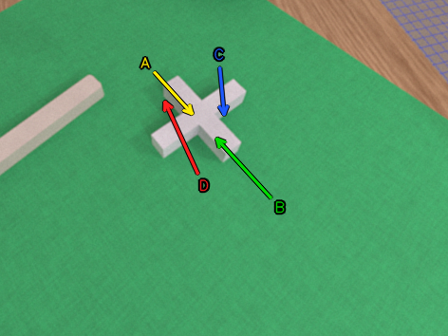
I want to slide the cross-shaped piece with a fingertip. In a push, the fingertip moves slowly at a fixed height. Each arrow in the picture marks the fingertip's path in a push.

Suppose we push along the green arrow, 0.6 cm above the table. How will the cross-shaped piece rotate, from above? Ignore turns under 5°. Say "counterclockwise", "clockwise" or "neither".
neither
